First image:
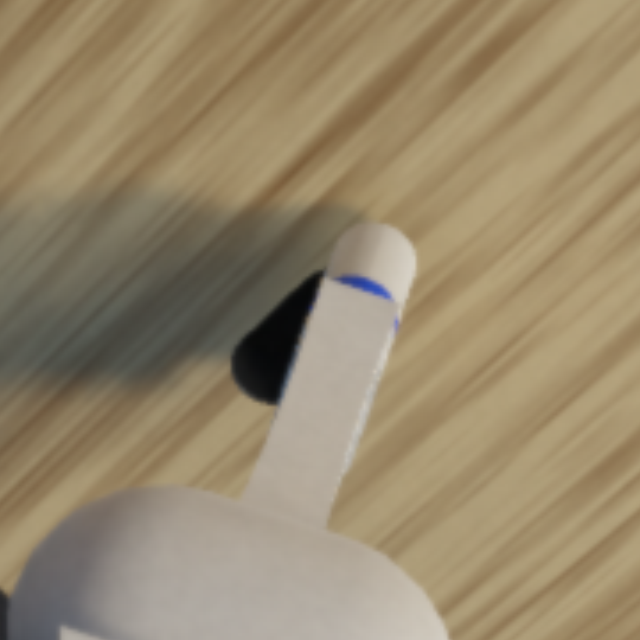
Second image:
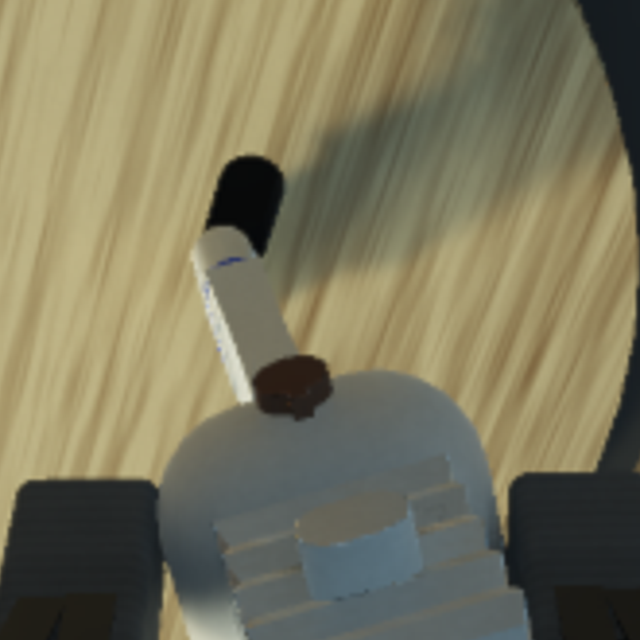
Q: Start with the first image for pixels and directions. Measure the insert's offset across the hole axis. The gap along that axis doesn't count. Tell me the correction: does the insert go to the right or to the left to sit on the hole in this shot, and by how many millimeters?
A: To the left, 4.3 millimeters
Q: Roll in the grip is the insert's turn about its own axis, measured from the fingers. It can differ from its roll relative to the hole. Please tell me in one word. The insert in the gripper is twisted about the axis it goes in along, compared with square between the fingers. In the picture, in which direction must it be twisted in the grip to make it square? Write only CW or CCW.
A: CW
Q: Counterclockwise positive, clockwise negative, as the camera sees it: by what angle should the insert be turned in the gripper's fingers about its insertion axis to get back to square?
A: -12°
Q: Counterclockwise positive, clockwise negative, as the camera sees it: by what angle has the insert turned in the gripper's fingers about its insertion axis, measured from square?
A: 12°
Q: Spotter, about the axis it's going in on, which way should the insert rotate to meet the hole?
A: Clockwise
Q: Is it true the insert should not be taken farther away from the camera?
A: No
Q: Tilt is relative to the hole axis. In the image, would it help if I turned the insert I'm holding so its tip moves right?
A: No
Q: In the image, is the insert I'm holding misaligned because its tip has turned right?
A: Yes
